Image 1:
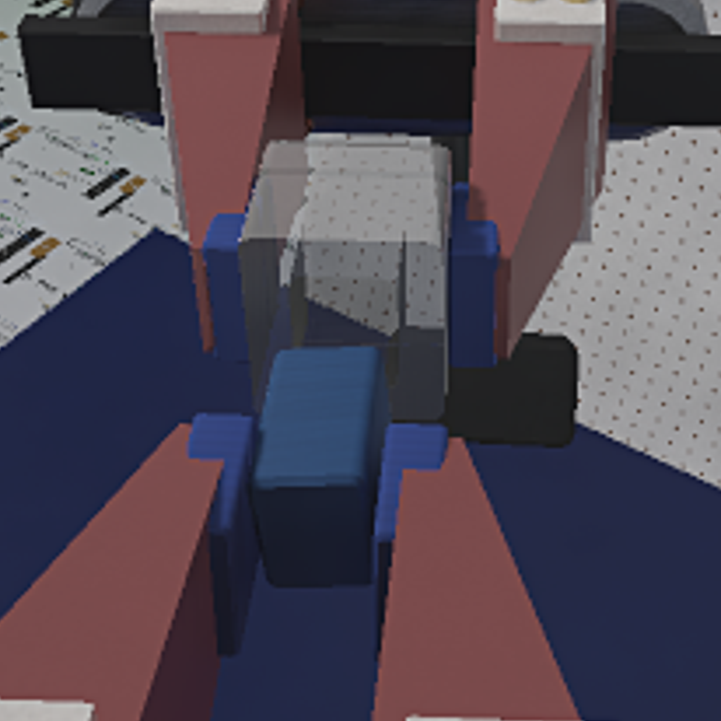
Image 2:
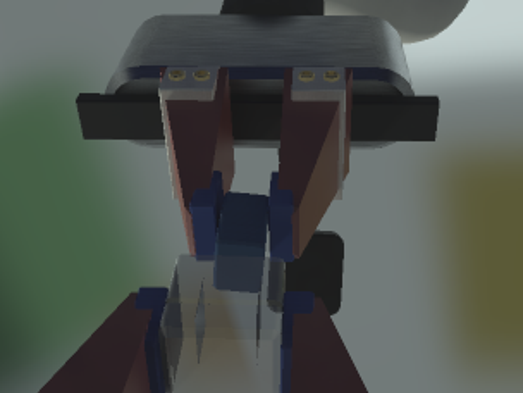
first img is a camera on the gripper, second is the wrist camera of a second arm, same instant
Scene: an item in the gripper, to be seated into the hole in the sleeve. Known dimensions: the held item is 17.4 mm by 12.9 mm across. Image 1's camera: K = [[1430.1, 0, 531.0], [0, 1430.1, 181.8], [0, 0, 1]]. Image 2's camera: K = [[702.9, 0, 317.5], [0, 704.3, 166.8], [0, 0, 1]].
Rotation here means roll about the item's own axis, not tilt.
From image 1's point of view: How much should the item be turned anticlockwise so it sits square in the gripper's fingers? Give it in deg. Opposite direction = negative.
-6.6
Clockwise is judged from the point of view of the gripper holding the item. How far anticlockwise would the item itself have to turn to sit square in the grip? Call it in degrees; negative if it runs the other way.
-6.6
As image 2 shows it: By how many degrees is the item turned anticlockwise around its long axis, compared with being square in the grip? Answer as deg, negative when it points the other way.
-6.6
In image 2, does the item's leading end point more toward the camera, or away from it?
toward
